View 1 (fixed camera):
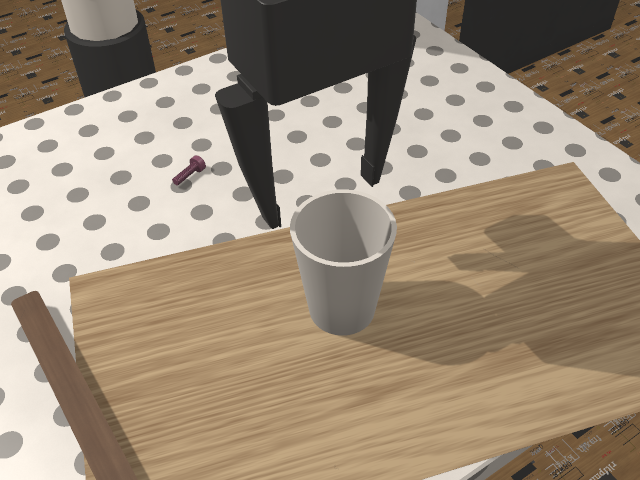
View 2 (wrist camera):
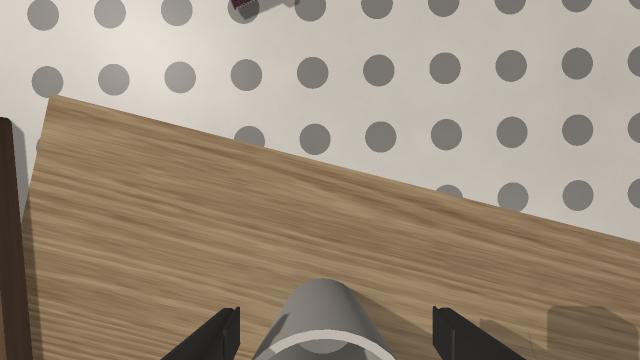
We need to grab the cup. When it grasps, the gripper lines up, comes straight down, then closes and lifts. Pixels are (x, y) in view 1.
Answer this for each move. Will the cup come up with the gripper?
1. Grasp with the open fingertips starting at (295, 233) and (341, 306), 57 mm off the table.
Yes
